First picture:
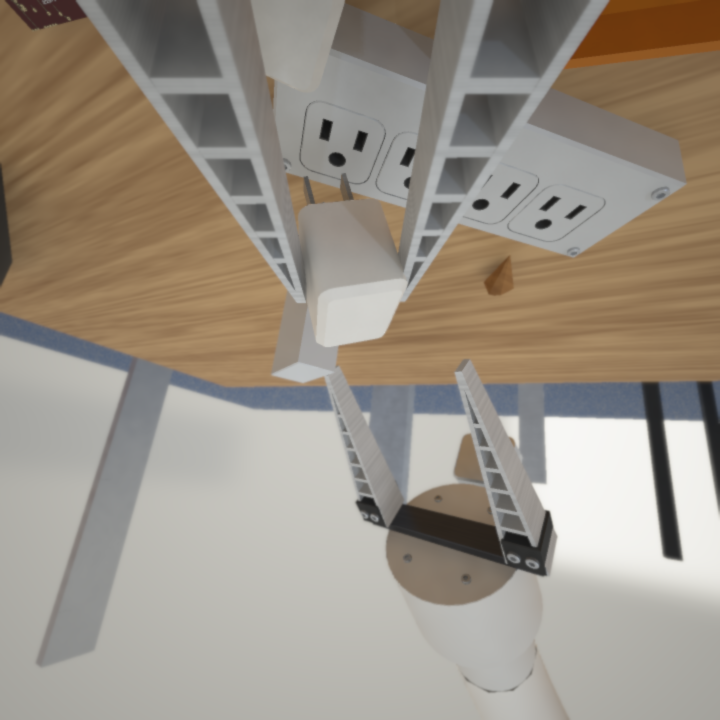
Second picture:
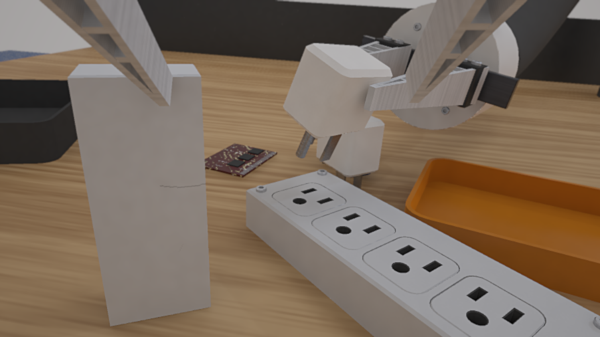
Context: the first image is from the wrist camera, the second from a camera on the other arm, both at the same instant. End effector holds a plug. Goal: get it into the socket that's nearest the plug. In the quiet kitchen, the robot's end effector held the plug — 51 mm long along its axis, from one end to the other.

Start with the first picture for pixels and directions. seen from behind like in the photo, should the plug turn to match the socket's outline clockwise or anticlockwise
clockwise

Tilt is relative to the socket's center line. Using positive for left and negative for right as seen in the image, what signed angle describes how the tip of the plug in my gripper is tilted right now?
20°

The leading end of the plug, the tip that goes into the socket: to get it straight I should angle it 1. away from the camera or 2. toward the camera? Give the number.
2

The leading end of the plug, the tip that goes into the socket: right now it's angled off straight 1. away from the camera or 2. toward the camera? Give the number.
1

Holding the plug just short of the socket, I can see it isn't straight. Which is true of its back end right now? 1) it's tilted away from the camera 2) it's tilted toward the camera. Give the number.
2

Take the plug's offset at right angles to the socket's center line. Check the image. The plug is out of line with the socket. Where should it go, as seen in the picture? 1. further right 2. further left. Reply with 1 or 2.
1

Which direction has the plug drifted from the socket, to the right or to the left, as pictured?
It has drifted to the left.

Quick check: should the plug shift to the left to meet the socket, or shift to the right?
It should shift to the right.
